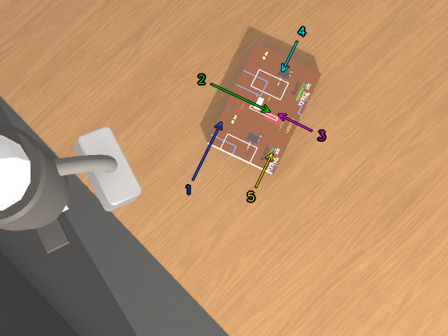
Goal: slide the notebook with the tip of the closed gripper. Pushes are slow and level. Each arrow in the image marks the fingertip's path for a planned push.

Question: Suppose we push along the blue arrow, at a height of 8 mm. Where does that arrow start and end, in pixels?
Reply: From (192, 179) to (221, 122)

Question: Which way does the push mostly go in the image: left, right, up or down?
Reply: up

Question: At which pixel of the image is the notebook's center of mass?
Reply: (264, 108)

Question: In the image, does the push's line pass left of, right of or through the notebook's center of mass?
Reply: Left of it

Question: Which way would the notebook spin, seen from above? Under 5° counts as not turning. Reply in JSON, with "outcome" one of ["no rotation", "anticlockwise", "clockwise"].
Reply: {"outcome": "clockwise"}
